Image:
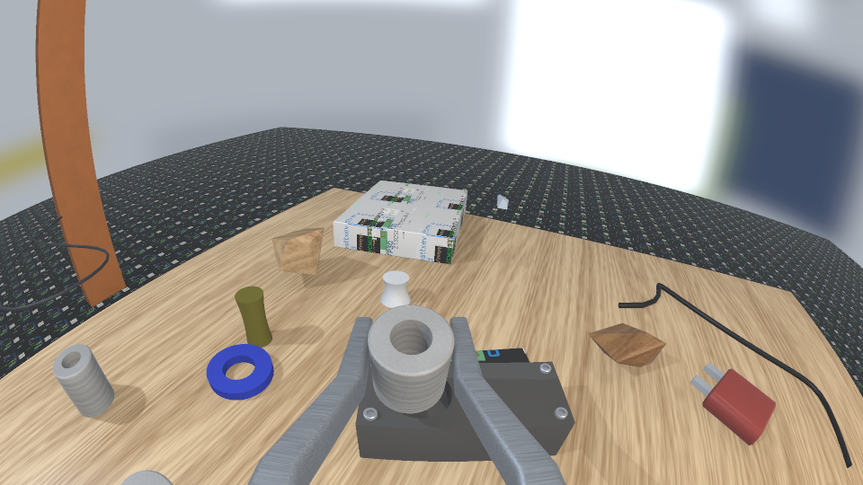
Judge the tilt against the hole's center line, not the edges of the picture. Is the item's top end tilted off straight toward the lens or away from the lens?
Toward the lens, 14.9 degrees.

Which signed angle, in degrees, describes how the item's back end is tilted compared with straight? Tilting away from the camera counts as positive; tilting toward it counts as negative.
-14.9°

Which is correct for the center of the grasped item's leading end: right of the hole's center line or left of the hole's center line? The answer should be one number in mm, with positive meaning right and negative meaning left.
-4.8

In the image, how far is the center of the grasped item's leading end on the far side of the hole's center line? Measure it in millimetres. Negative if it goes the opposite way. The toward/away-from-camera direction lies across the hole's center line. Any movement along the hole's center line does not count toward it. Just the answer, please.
-7.7

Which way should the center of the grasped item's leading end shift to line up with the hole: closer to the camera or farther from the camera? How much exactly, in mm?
7.7 mm farther
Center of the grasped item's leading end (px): (409, 380)
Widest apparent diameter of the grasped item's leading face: 71 px
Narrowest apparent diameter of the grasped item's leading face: 62 px
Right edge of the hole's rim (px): (452, 394)
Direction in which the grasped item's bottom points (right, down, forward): [-0.06, 0.76, 0.65]
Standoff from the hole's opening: 15.9 mm
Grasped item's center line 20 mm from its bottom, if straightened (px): (411, 344)
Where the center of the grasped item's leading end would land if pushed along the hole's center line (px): (407, 405)
